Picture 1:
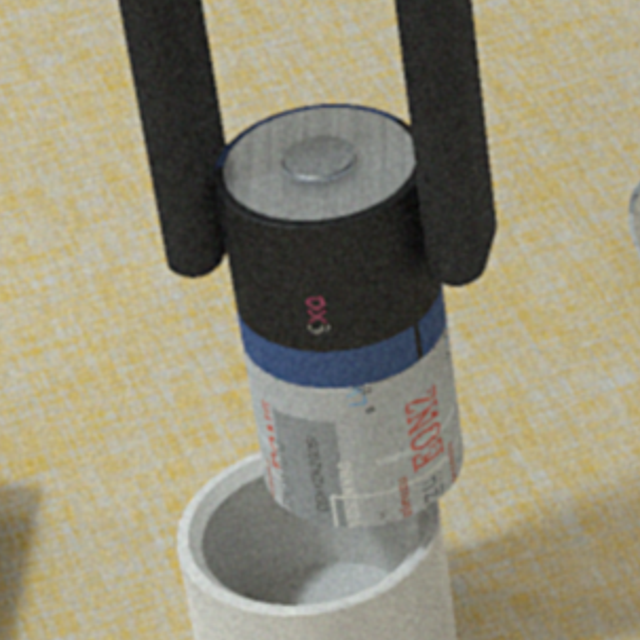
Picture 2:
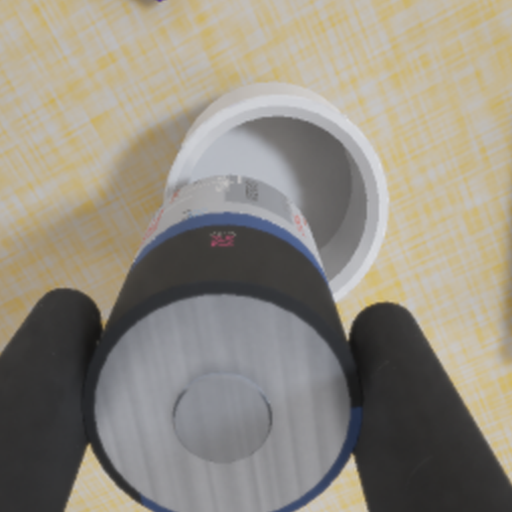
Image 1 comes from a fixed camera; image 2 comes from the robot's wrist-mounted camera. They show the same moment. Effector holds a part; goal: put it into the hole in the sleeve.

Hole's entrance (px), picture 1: (308, 523)
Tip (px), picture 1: (364, 463)
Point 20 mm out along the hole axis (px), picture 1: (293, 430)
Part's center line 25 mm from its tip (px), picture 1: (347, 344)
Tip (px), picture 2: (228, 263)
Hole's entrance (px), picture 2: (275, 215)
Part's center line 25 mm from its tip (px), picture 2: (226, 309)
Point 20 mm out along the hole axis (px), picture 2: (280, 243)
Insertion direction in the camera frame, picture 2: [0.00, -0.45, 0.89]
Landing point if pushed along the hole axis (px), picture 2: (229, 253)
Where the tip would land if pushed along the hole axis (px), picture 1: (369, 494)
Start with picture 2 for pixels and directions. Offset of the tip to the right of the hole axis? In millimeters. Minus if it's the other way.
-9.0
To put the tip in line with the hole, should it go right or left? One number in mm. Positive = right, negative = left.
9.0
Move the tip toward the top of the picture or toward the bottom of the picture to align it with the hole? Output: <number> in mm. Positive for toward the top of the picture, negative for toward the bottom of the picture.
7.4
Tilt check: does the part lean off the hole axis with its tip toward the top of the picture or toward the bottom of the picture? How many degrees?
0°
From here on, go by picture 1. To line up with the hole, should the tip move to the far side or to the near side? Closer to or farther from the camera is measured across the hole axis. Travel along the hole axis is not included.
Near side
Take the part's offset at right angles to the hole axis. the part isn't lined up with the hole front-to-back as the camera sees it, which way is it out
back, away from the camera
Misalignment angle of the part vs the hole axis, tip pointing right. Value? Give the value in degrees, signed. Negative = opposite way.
0
